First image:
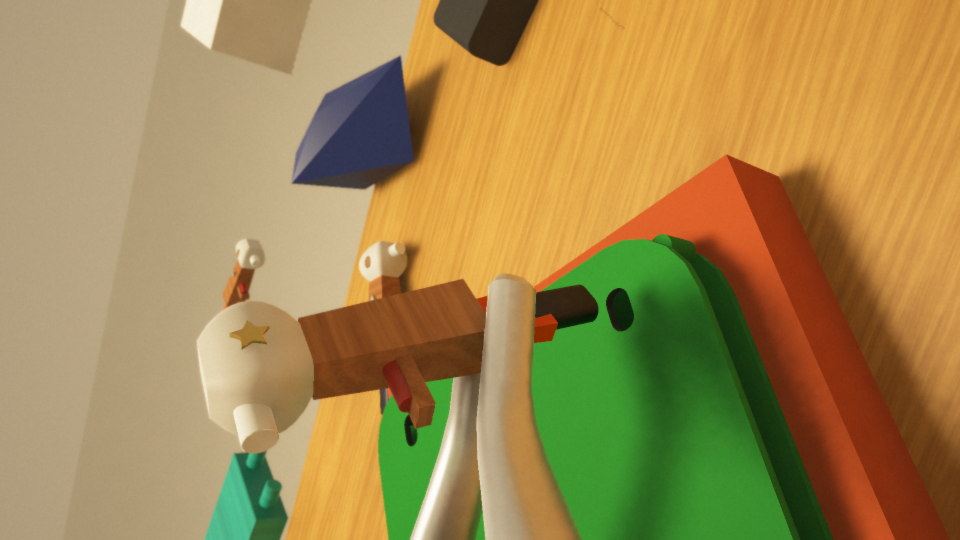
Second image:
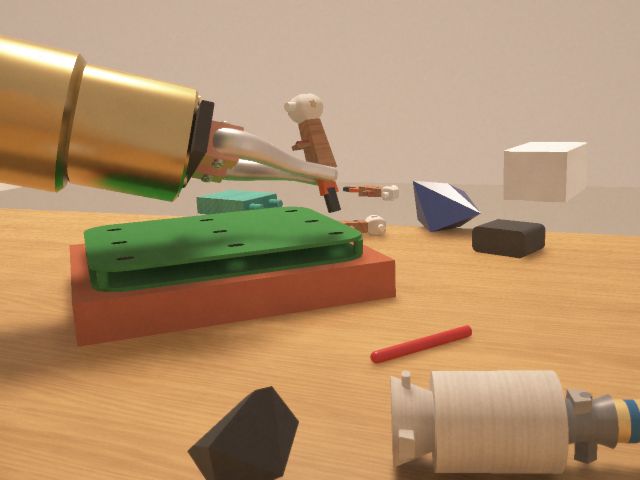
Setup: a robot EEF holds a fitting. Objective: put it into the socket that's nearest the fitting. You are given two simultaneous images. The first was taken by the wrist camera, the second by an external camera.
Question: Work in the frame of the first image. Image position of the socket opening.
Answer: (619, 309)
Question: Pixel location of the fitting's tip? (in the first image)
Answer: (586, 302)
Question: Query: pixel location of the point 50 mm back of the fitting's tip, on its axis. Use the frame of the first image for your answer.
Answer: (304, 359)
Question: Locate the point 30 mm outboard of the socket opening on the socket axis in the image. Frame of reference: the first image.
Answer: (500, 293)
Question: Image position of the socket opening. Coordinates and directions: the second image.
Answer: (335, 233)
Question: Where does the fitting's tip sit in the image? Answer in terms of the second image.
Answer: (334, 211)
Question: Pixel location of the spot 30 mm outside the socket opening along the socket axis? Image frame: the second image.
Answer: (333, 177)
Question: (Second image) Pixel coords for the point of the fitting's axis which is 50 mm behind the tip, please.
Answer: (308, 120)
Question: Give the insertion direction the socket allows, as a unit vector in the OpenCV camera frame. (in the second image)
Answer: [0.04, 0.97, 0.22]
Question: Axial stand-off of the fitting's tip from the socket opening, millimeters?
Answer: 12.3 mm
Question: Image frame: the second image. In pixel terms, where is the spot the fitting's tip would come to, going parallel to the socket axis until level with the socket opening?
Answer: (335, 234)
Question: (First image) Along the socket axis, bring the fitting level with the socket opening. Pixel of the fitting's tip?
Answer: (631, 309)
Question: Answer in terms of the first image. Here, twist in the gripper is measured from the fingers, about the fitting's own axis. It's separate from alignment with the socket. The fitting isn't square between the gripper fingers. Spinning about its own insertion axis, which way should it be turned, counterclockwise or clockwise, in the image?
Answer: clockwise
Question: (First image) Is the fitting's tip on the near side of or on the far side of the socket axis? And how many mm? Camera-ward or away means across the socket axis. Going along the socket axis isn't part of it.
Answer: near side, 2.8 mm
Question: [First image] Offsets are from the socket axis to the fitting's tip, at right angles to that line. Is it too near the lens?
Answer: Yes
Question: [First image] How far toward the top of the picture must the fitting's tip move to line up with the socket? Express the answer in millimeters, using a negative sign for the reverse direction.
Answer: -0.4
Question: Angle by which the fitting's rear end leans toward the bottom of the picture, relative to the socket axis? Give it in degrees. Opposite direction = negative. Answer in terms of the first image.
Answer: +16
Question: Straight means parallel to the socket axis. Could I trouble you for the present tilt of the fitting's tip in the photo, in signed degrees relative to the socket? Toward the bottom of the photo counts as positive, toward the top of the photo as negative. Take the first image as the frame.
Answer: -16°
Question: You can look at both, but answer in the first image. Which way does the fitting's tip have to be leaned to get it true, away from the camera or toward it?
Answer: Away
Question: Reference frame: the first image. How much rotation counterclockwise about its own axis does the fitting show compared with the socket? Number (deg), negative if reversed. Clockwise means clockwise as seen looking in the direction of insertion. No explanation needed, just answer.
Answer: +24
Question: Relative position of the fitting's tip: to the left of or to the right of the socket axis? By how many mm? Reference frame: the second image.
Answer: left, 0.1 mm
